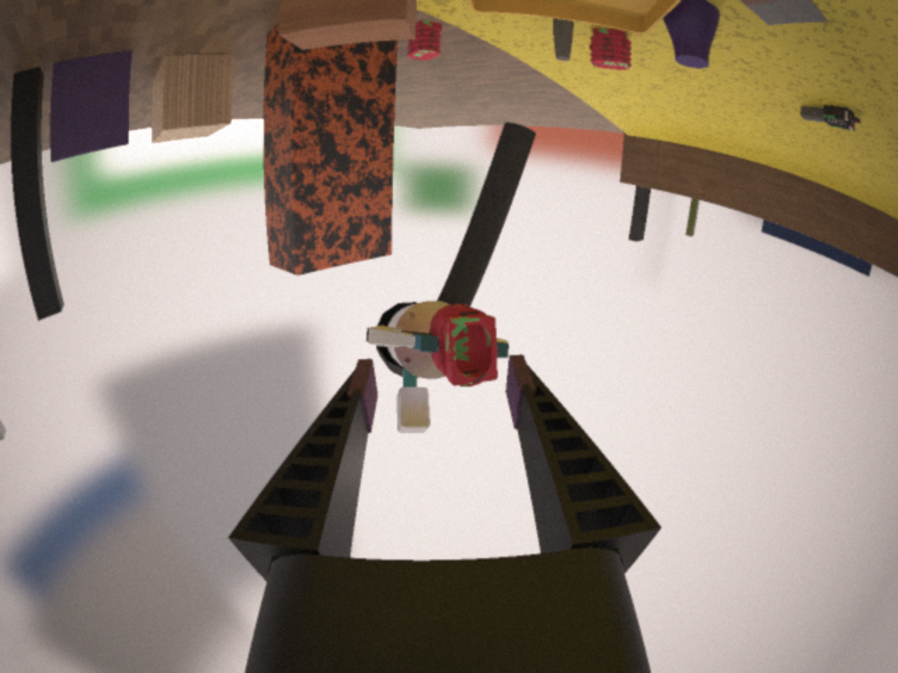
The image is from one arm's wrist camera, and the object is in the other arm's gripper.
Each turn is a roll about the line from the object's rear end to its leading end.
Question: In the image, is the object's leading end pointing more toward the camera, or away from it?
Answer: Toward
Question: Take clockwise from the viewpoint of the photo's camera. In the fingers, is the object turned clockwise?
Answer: No
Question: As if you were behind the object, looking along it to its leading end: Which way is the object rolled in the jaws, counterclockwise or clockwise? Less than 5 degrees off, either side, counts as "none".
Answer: Clockwise
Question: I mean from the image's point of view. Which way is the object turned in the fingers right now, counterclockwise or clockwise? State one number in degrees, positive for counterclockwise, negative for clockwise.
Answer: 11
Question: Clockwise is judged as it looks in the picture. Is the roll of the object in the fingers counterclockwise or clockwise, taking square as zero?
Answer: Counterclockwise
